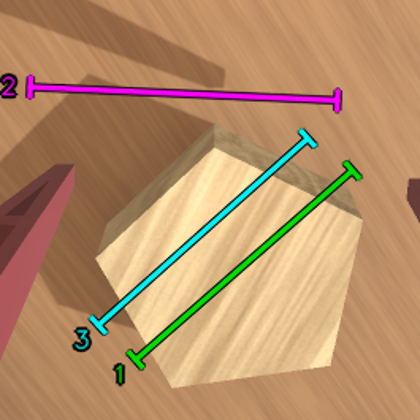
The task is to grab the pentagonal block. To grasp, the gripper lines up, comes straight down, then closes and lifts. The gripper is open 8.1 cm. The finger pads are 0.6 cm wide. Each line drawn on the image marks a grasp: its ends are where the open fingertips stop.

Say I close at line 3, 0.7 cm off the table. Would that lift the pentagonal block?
Yes.
